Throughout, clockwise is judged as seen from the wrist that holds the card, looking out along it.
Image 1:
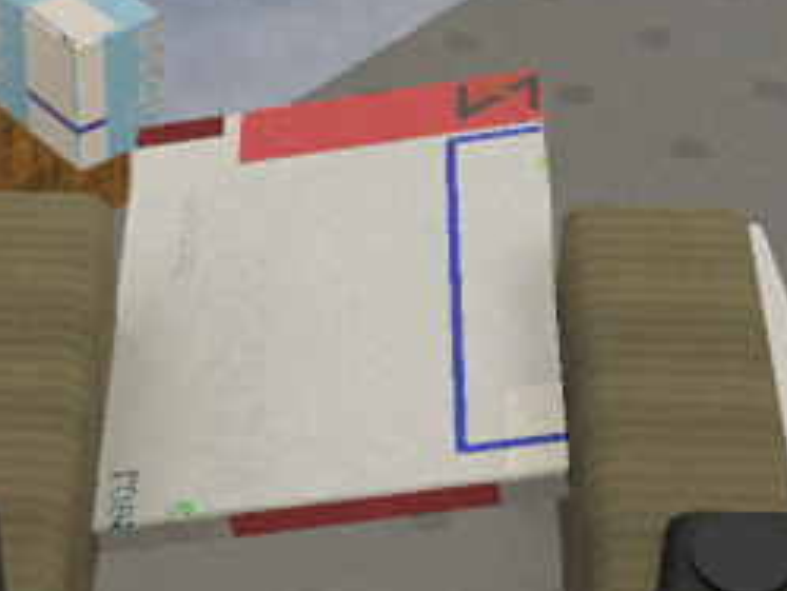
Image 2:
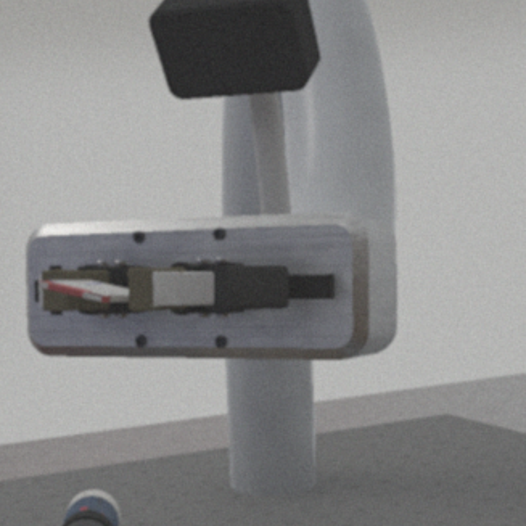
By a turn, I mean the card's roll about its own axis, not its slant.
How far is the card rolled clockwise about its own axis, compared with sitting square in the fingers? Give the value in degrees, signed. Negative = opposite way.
-12
